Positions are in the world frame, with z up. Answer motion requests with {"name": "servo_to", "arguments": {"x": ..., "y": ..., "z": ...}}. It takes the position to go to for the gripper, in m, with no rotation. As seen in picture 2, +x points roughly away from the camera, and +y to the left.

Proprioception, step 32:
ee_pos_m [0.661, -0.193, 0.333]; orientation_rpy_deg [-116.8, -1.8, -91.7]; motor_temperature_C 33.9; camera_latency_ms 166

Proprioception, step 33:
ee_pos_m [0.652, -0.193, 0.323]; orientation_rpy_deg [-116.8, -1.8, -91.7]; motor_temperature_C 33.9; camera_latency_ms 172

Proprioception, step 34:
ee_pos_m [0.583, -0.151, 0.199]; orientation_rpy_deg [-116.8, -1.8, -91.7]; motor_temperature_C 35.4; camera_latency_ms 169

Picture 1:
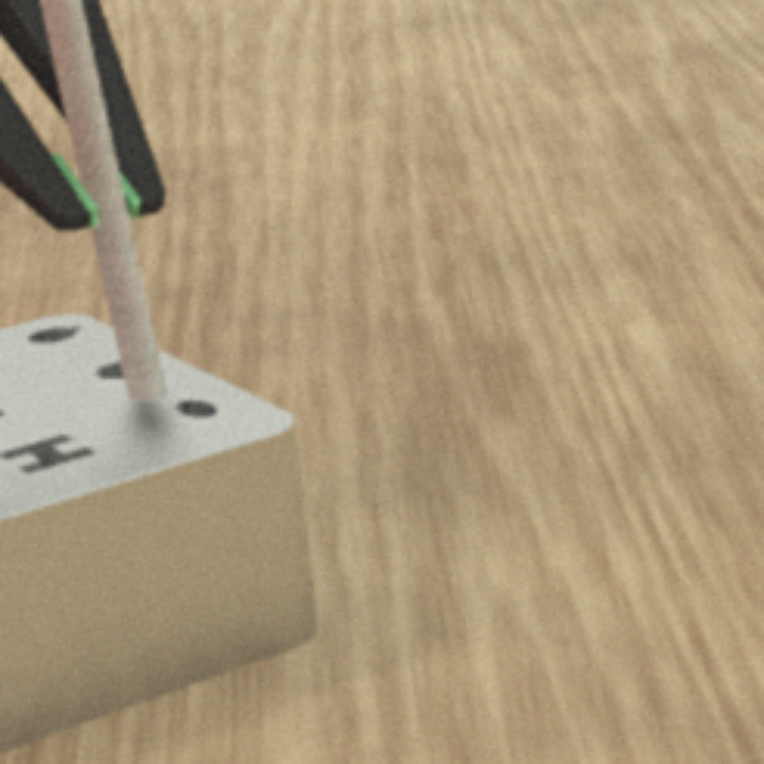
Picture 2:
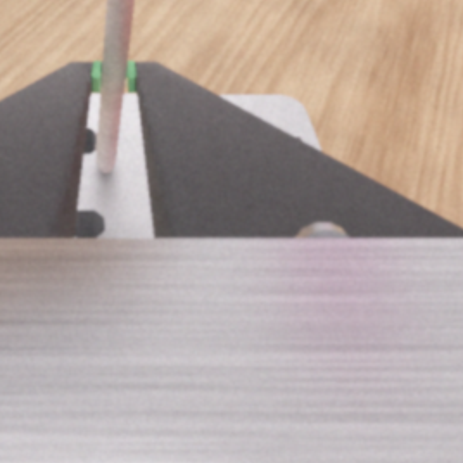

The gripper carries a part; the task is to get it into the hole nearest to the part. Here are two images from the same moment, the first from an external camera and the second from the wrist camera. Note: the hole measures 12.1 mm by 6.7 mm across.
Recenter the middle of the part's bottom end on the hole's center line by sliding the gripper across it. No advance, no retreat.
{"name": "servo_to", "arguments": {"x": 0.592, "y": -0.145, "z": 0.199}}

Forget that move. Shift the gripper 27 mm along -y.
{"name": "servo_to", "arguments": {"x": 0.583, "y": -0.178, "z": 0.199}}
